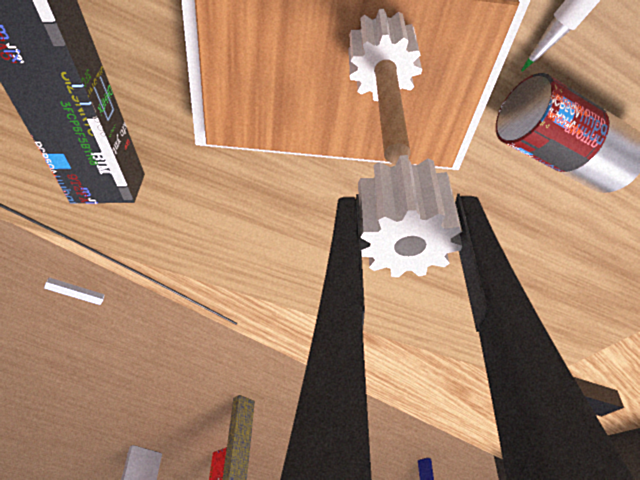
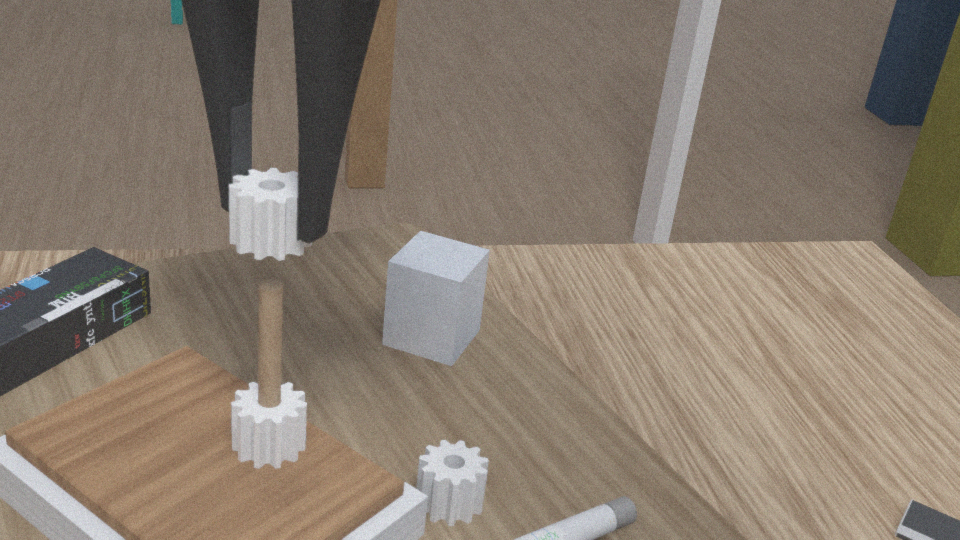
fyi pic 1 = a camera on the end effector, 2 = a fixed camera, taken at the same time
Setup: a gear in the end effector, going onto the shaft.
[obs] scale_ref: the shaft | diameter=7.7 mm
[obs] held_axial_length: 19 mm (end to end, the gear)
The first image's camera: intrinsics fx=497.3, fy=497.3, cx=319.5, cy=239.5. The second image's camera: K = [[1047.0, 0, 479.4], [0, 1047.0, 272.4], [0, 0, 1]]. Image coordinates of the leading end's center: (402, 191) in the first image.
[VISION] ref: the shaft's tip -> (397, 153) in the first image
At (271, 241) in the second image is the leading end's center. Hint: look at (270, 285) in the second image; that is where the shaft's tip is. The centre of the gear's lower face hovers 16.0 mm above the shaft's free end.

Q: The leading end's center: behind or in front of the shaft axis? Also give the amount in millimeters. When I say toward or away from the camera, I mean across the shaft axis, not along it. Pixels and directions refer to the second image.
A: 0 mm
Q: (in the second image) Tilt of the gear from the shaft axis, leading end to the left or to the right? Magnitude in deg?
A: 0°
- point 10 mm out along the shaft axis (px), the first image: (400, 176)
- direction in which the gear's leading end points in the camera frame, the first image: [0.01, -0.76, 0.65]
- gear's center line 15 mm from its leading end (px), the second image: (271, 197)
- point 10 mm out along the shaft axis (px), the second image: (271, 257)
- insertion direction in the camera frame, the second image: [-0.11, 0.87, 0.48]
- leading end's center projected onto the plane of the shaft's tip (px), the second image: (270, 285)
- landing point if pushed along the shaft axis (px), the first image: (397, 153)
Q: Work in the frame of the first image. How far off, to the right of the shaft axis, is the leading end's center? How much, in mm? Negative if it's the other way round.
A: 0
